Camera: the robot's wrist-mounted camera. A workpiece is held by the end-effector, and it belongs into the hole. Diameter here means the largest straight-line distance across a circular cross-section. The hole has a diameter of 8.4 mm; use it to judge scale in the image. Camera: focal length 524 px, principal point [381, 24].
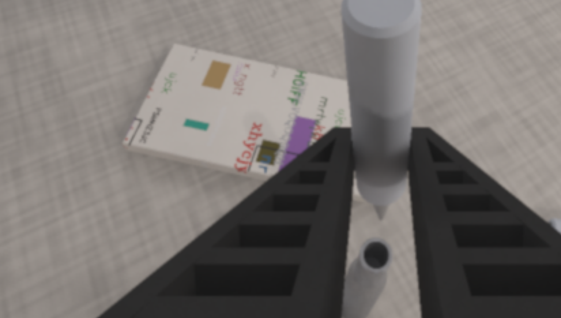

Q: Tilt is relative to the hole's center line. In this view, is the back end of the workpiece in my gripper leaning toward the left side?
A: Yes

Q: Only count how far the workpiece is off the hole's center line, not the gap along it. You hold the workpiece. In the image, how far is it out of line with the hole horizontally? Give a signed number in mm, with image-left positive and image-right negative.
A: +3.4 mm

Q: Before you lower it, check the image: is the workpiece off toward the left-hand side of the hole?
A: Yes

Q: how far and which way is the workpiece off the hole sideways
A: 3.4 mm left

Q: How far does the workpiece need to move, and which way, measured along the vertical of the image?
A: 1.3 mm toward the top

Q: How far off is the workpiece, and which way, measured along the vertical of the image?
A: 1.3 mm toward the bottom

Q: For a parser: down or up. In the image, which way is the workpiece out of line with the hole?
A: down

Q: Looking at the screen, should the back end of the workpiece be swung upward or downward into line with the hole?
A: downward

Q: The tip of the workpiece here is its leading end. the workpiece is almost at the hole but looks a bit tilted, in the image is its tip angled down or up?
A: its tip is angled down.

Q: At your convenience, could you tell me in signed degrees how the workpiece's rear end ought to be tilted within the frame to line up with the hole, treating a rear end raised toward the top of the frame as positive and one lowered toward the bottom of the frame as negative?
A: -3°
